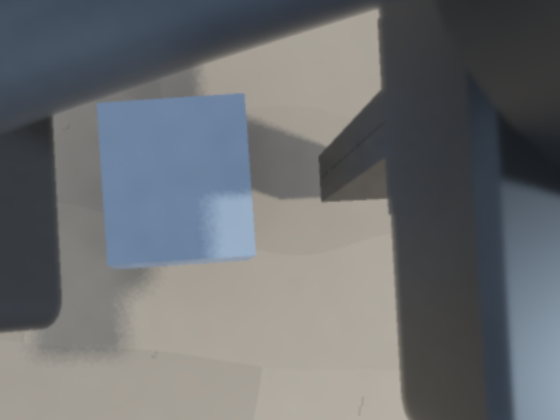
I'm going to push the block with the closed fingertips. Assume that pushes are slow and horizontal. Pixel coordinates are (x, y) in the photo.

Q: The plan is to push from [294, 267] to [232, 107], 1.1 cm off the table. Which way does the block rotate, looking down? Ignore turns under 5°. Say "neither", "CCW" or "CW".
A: CCW
